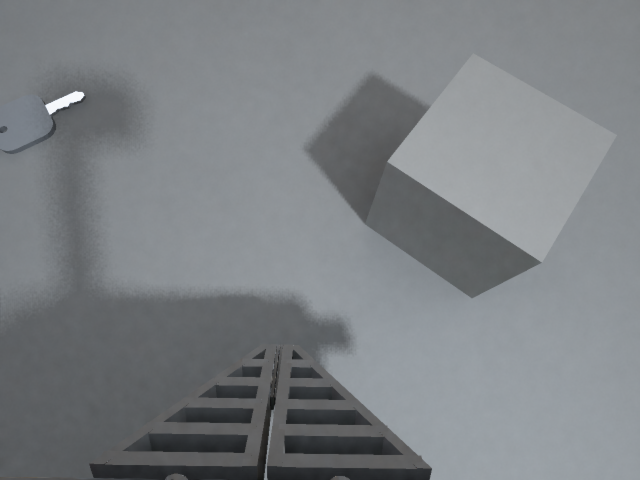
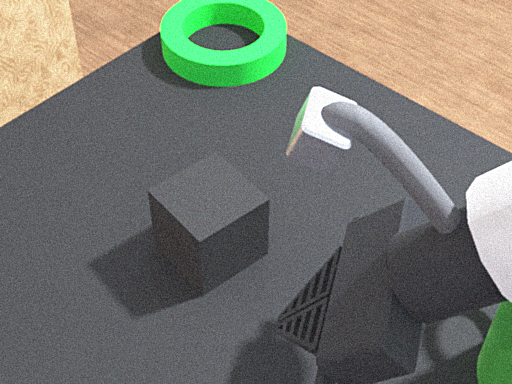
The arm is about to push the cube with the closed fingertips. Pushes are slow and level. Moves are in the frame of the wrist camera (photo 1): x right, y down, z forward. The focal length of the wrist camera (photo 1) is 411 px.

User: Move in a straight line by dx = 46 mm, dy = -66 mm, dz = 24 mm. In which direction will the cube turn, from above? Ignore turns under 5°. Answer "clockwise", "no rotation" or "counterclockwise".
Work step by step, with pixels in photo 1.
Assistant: The push goes from [280, 350] to [402, 167].
In photo 1, it goes mostly up.
The center of mass is at [472, 186]. Projected to the push's height, it's at [480, 177].
The push's line passes left of the center of mass.
Pushing up, left of the center of mass, turns it clockwise.
Answer: clockwise

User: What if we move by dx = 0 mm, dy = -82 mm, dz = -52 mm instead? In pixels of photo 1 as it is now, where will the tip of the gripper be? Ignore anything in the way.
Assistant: [256, 27]

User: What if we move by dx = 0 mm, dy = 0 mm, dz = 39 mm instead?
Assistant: [288, 326]

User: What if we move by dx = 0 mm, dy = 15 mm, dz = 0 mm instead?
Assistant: [280, 395]
